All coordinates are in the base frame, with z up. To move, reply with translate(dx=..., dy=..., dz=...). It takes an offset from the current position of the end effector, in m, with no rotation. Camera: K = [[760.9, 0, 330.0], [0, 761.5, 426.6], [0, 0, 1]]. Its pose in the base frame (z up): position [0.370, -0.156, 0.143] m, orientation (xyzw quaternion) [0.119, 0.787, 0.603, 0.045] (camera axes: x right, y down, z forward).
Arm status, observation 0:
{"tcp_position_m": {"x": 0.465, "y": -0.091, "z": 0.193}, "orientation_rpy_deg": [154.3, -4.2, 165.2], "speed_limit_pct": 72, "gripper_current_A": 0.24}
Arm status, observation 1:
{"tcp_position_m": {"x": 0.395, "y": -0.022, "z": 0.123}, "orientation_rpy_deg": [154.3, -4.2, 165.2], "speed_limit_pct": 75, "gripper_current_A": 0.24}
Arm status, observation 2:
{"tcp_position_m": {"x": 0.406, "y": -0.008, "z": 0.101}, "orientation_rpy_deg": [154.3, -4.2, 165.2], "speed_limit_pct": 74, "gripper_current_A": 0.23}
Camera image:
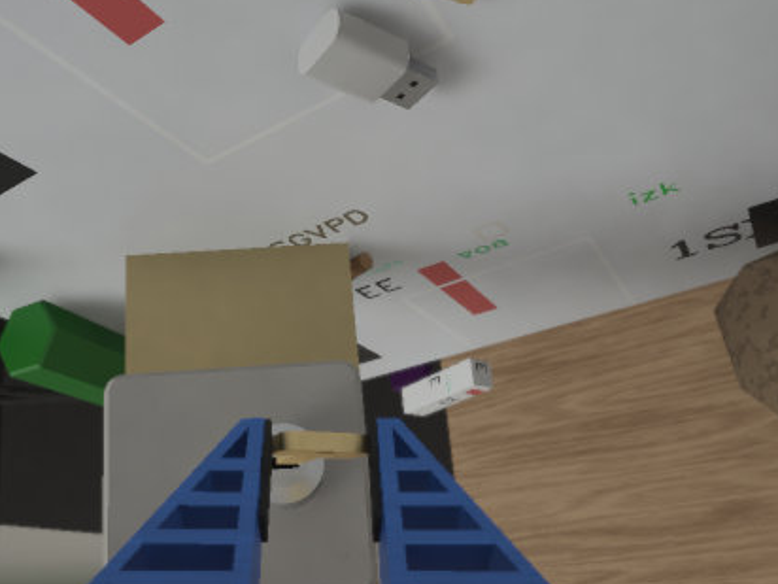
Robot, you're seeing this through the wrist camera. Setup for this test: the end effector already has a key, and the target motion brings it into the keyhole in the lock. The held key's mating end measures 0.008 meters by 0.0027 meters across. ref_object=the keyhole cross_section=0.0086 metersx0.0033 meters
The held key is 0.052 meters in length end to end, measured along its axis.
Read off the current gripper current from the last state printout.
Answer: 0.23 A
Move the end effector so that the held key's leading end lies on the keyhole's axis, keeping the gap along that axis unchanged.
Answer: translate(dx=0.000, dy=0.000, dz=-0.001)
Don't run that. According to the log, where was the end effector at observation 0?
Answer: {"x": 0.465, "y": -0.091, "z": 0.193}
